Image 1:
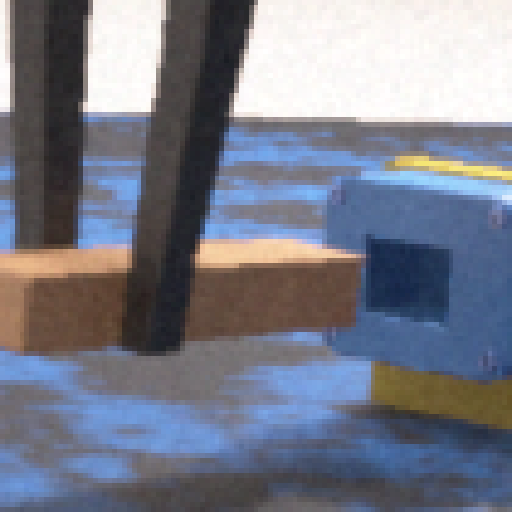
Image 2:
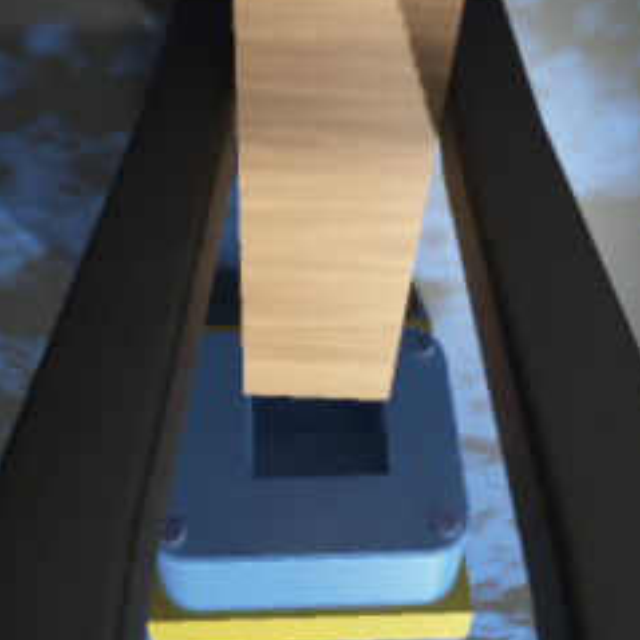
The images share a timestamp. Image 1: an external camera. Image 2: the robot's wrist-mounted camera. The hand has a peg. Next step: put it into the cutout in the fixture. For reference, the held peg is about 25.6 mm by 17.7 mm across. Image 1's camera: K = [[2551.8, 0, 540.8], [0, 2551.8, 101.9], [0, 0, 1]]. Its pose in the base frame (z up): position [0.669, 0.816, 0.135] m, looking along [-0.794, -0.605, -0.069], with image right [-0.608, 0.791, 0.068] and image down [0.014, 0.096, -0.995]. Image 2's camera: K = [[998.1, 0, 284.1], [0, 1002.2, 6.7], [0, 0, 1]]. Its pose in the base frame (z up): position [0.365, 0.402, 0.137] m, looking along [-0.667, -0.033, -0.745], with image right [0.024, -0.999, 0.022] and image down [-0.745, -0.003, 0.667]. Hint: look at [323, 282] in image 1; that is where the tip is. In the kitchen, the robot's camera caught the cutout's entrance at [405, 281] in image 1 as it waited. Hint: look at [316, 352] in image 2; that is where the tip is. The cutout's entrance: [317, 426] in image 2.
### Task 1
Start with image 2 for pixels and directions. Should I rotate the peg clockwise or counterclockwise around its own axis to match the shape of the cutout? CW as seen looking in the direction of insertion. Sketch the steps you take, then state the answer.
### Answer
Across its tip, its midline runs from [252, 350] to [380, 355]
Matched to the cutout, that would run from [252, 353] to [380, 352]
So it's rolled about 3° clockwise
So: counterclockwise
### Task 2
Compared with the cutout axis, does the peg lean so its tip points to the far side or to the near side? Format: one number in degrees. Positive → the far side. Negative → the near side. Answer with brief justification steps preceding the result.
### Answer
Tip at [316, 352]
50 mm back along its center line: [328, 189]
If it were straight, that would be at [318, 182]
The difference has a component of 6.4 px to the near side
At about 5.32 px/mm, that's 6.4 / 5.32 = 1.2 mm
Its rear end leans asin(1.2 / 50) = 1° that way, so its tip points to the far side
So: 1
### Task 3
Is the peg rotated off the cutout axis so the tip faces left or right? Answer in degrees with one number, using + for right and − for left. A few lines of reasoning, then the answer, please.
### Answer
Tip at [316, 352]
50 mm back along its center line: [328, 189]
If it were straight, that would be at [318, 182]
The difference has a component of 10.9 px right
At about 6.63 px/mm, that's 10.9 / 6.63 = 1.6 mm
Its rear end leans asin(1.6 / 50) = 2° that way, so its tip points left
So: -2
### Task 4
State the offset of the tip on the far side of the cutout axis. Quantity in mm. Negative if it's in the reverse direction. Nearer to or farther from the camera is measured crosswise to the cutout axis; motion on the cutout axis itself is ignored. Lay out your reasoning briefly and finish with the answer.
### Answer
Image 2: tip at [316, 352], cutout at [317, 426]
Image 1: tip at [323, 282], cutout at [405, 281]
Let g be the gap along the axis, d the offset away from image 2's camera, and s the offset to the right in image 2
s ≈ -0.3 mm
In image 2 it looks 12.4 mm out along the axis: 0.43 g + 0.9 d = 12.4
In image 1 it looks 20.4 mm out along the axis: 0.62 g + 0.22 d + 0.75 s = 20.4
Solving: g = 34.2 mm, d = -2.5 mm
So: -2.5
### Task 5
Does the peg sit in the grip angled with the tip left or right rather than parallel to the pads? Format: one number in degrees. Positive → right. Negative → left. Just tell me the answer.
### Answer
-2
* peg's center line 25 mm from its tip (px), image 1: [254, 286]
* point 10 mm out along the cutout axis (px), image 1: [381, 284]
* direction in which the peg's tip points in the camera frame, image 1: [0.60, 0.01, 0.80]
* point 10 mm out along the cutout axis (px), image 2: [317, 402]
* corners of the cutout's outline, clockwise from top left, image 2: [250, 382], [379, 378], [388, 472], [249, 477]
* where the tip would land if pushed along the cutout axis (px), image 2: [315, 437]
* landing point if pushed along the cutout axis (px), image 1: [407, 272]
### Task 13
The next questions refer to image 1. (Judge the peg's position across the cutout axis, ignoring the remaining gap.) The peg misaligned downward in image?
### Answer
No
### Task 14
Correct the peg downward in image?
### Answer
Yes
